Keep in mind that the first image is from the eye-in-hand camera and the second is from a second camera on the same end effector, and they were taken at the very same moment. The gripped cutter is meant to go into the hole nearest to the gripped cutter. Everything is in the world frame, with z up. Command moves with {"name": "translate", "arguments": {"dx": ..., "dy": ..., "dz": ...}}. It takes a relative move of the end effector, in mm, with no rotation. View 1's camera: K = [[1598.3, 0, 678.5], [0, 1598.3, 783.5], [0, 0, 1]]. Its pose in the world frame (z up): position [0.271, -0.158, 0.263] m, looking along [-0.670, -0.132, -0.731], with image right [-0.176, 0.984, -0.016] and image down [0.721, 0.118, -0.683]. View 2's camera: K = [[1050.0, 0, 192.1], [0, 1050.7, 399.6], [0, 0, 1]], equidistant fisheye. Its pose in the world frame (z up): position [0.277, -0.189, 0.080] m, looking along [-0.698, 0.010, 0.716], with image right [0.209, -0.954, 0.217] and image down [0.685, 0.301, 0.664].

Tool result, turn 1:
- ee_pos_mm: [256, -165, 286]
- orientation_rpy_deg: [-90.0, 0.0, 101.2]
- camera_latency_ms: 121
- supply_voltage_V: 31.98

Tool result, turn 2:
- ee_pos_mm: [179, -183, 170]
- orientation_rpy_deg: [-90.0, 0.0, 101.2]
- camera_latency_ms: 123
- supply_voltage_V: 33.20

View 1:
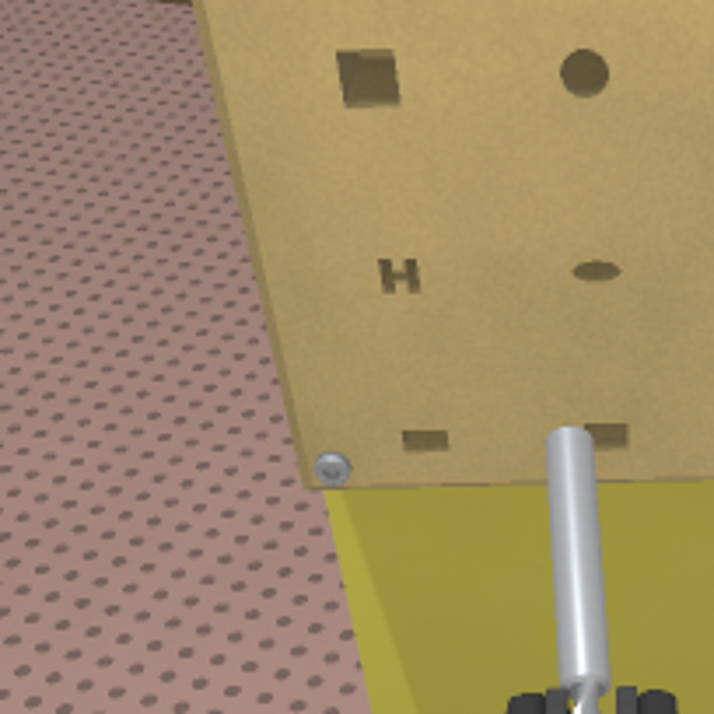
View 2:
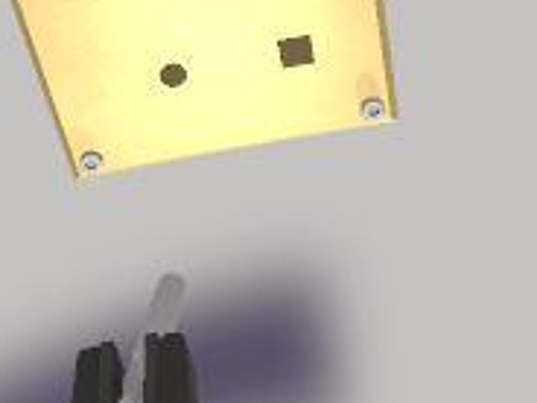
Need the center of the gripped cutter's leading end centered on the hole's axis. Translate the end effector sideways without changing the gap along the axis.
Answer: {"name": "translate", "arguments": {"dx": 0, "dy": 0, "dz": 3}}
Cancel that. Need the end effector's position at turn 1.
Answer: [256, -165, 286]
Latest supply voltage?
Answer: 33.20 V
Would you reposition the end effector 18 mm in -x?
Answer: {"name": "translate", "arguments": {"dx": -18, "dy": 0, "dz": 0}}
